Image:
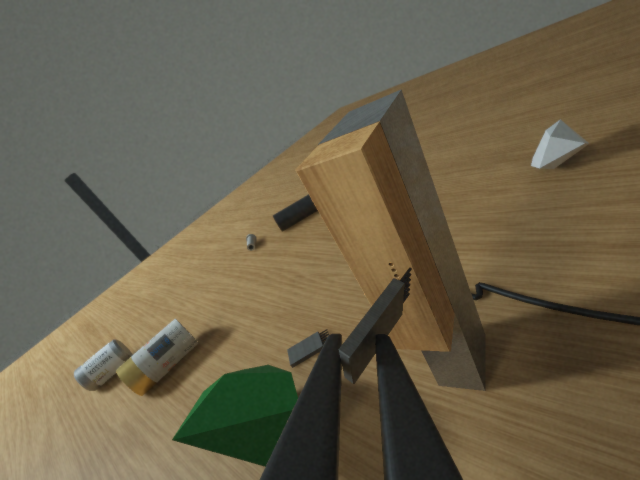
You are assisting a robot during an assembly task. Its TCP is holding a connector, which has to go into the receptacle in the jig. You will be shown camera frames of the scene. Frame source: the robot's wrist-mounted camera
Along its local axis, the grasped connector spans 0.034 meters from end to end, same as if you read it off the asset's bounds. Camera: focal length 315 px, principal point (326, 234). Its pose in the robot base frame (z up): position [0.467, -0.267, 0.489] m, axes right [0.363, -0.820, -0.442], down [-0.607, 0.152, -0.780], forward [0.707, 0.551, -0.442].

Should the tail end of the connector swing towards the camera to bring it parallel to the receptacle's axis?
yes

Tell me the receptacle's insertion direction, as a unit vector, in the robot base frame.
[1.00, 0.00, 0.00]

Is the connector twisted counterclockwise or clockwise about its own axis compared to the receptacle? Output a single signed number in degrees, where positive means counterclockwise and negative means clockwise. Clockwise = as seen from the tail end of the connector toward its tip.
-23

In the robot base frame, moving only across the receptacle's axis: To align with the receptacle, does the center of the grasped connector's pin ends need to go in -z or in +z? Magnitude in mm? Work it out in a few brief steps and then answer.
Move right ≈ -3.7 mm, along [0.00, -0.87, -0.49]
Move away from the camera ≈ 2.2 mm, along [0.00, 0.49, -0.87]
z: -3.7 × -0.49 + 2.2 × -0.87 = -0.1 mm
Answer: -z, 0.1 mm

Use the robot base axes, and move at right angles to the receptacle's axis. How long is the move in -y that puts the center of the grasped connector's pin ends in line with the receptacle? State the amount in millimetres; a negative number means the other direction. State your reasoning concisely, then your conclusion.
Move right ≈ -3.7 mm, along [0.00, -0.87, -0.49]
Move away from the camera ≈ 2.2 mm, along [0.00, 0.49, -0.87]
y: -3.7 × -0.87 + 2.2 × 0.49 = 4.3 mm
Answer: -4.3

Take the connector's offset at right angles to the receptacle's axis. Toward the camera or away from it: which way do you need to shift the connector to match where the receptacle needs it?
Away

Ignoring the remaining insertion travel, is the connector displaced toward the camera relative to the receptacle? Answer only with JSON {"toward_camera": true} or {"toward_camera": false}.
{"toward_camera": true}

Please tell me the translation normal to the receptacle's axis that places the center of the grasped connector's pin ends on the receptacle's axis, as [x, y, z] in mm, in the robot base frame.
[0.0, 4.4, -0.1]

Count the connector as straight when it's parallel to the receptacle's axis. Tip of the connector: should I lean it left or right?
Left.

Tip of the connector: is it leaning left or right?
Right.
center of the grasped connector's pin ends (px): (409, 281)
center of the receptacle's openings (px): (397, 278)
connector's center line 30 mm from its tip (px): (355, 355)
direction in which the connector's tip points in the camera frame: [0.62, -0.59, 0.52]
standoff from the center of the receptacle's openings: 1.8 mm
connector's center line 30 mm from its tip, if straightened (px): (388, 365)
